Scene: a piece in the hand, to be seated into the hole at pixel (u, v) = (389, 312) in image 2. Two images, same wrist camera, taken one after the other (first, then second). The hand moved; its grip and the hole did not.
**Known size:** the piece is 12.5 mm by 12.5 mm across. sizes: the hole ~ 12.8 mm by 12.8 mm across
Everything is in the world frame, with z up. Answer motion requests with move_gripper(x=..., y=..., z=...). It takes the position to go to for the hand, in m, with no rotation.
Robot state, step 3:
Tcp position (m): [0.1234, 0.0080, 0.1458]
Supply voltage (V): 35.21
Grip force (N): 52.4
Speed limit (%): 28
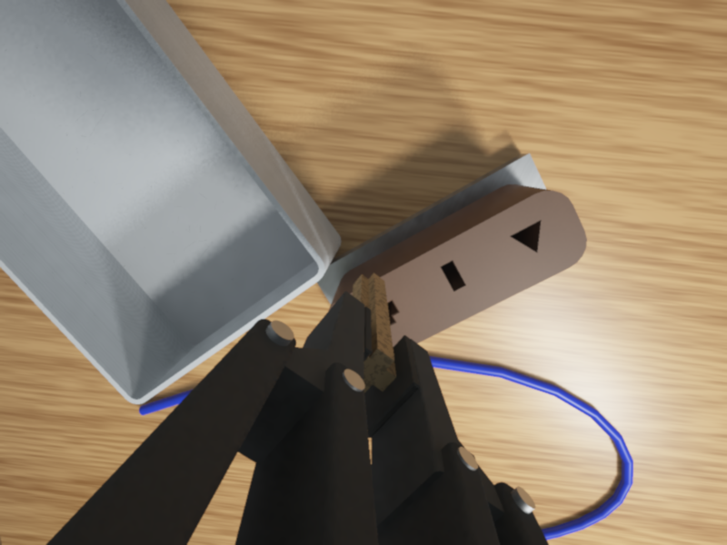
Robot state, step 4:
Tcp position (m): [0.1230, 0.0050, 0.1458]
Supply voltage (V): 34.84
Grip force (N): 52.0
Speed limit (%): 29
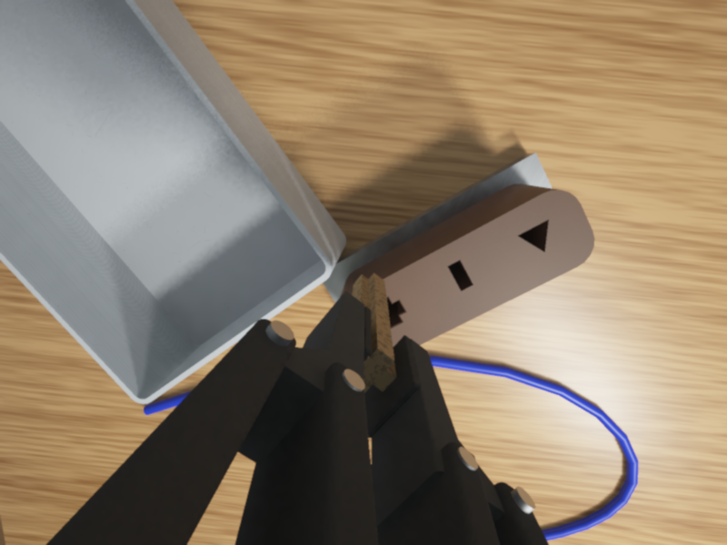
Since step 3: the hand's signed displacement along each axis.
[-0.0004, -0.0030, 0.0000]
